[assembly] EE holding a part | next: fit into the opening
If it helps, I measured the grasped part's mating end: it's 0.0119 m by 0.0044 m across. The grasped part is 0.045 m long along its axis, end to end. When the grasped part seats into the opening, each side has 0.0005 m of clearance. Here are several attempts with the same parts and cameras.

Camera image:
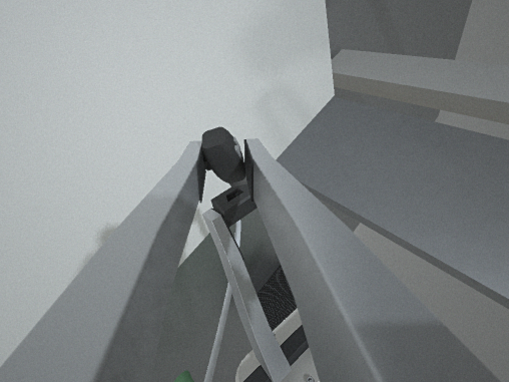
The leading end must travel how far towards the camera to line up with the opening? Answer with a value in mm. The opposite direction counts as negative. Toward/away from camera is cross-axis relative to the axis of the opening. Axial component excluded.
-1.9
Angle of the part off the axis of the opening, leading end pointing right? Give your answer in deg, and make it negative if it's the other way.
13
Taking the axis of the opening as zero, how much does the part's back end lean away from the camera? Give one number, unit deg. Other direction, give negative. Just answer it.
-8
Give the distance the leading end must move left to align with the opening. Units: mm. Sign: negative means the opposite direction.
5.5
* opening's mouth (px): x=233, y=194
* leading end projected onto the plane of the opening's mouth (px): x=242, y=195
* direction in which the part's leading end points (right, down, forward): [0.38, 0.61, 0.69]

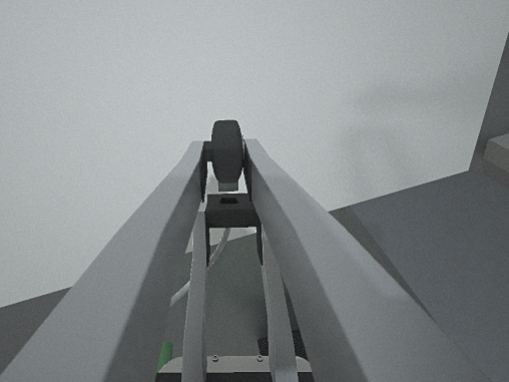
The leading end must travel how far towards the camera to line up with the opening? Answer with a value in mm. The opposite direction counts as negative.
0.0
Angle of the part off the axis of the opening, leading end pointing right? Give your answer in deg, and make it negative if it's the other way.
0
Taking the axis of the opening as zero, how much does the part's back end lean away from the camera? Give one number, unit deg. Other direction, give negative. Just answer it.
0
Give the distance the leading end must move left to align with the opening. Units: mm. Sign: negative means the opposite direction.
0.0
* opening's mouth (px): x=228, y=200
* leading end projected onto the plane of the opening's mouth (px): x=228, y=200
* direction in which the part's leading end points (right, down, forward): [0.06, 0.82, 0.57]
